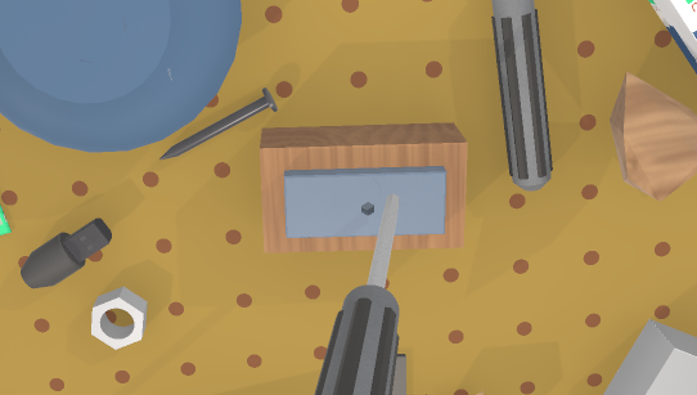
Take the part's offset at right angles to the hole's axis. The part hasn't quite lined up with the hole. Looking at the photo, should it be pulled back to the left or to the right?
It should be pulled back to the left.

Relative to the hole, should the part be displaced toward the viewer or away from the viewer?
Away from the viewer

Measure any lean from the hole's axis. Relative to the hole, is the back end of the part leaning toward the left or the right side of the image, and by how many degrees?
Toward the left side, 10 degrees

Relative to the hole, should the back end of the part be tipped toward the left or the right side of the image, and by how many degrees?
Toward the right side, 10 degrees

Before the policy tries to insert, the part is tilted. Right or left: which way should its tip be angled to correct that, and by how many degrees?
Left, 10 degrees
